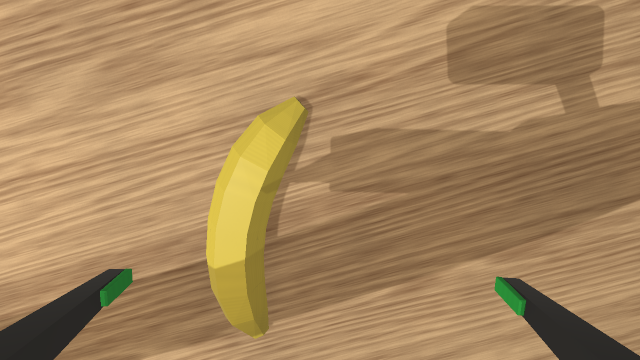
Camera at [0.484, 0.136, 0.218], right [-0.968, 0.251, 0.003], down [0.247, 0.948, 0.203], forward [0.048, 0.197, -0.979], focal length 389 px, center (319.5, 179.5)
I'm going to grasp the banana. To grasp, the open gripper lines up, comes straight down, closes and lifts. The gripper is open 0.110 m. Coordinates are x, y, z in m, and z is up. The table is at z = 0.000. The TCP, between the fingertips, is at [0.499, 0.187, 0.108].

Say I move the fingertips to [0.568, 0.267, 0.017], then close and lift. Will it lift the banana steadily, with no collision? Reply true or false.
false
